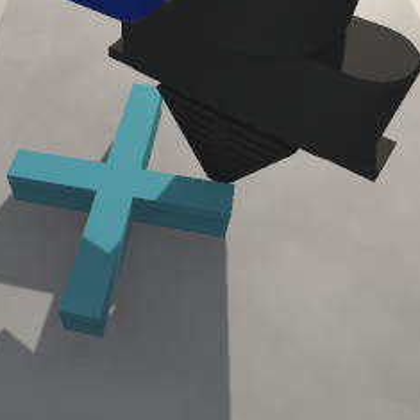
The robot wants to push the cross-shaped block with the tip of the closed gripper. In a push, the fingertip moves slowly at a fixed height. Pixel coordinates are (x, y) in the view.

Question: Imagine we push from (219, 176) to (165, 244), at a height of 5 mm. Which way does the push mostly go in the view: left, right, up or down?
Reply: down

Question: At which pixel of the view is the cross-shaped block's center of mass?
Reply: (119, 192)

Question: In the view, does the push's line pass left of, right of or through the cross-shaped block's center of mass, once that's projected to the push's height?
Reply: Right of it

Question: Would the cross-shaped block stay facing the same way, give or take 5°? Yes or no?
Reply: No
